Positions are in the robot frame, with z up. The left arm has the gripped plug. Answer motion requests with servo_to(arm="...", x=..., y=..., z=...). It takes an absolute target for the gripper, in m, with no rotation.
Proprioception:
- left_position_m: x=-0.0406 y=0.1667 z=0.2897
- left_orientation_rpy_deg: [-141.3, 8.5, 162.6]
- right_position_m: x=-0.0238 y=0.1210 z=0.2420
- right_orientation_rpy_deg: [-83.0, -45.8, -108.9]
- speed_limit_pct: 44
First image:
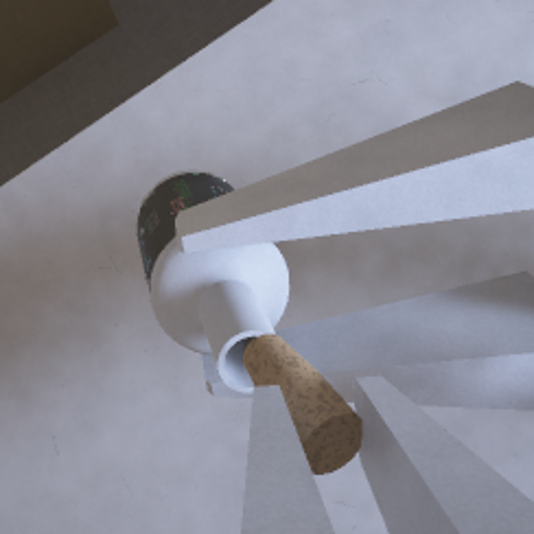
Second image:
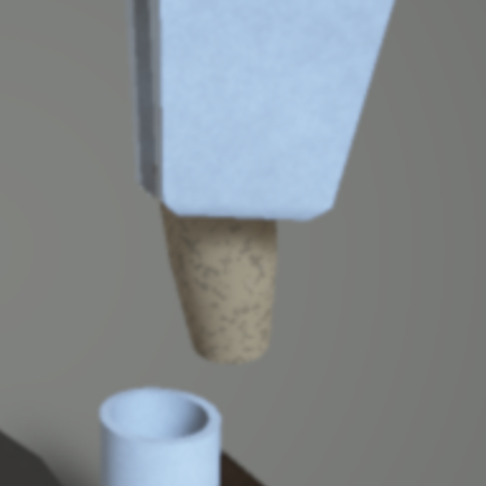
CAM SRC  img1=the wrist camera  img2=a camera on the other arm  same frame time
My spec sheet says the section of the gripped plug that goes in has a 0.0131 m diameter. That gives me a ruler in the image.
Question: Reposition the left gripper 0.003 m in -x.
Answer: servo_to(arm="left", x=-0.0436, y=0.1667, z=0.2897)

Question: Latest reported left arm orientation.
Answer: [-141.3, 8.5, 162.6]
